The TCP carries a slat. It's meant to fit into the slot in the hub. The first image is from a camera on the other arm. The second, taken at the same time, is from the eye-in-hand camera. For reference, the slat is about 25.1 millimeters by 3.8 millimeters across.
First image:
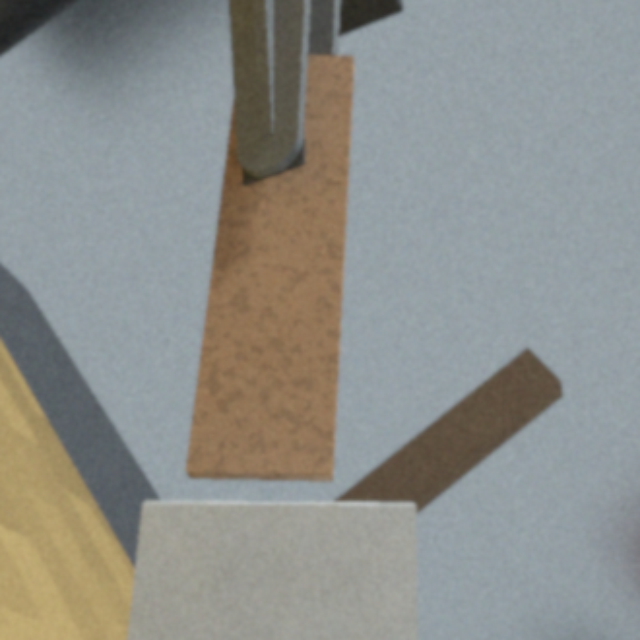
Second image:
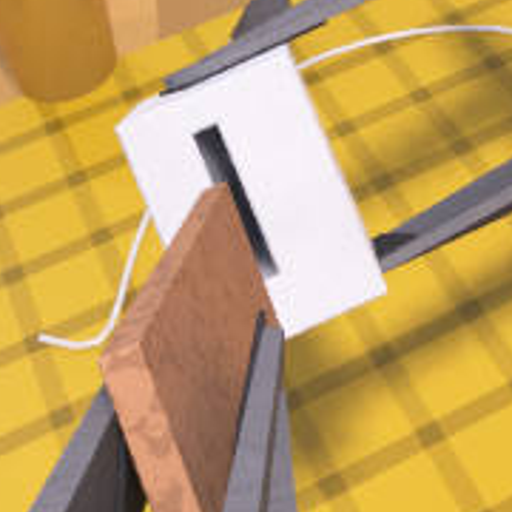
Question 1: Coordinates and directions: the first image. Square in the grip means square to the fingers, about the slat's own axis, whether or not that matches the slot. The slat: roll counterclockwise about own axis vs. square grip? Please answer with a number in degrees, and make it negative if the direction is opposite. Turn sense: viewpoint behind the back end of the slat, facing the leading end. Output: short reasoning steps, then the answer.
Across its leading end, its midline runs from (187, 475) to (332, 478)
Square in the fingers, that would run from (198, 485) to (324, 468)
So it's rolled about 23° counterclockwise
=> +23

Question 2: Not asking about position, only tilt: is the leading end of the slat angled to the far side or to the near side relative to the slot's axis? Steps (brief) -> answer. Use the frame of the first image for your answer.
Leading end at (259, 477)
50 mm back along its center line: (281, 234)
If it were straight, that would be at (274, 230)
The difference has a component of 4.1 px to the far side
At about 2.7 px/mm, that's 4.1 / 2.7 = 1.5 mm
Its back end leans asin(1.5 / 50) = 2° that way, so its leading end points to the near side
=> near side

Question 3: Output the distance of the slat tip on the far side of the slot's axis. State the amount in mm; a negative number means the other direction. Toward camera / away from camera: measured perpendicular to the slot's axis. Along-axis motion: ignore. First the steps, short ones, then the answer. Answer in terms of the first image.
Leading end at (259, 477), slot at (299, 529)
Gap along the axis ≈ 9.4 mm
Pushed straight in, it lands at (256, 531)
Its miss has a component of 3.0 px to the far side
Scale that way ≈ 1.52 px/mm
Offset = 3.0 / 1.52 = 2.0 mm
=> +2.0

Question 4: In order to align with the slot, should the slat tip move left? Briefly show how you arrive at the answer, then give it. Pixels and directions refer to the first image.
Leading end at (259, 477), slot at (299, 529)
Gap along the axis ≈ 9.4 mm
Pushed straight in, it lands at (256, 531)
Its miss has a component of 42.7 px left
Scale that way ≈ 6.01 px/mm
Offset = 42.7 / 6.01 = 7.1 mm
=> no

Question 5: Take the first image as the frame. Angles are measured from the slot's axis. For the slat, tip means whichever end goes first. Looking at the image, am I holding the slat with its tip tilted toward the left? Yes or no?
Yes
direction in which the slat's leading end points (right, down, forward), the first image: [-0.03, 0.88, -0.48]
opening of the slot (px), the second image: (235, 204)
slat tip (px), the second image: (244, 263)
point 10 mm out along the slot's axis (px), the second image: (233, 216)
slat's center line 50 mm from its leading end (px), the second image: (216, 351)
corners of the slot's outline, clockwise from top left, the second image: (191, 135), (216, 124), (279, 275), (254, 286)
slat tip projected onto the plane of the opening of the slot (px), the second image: (245, 251)
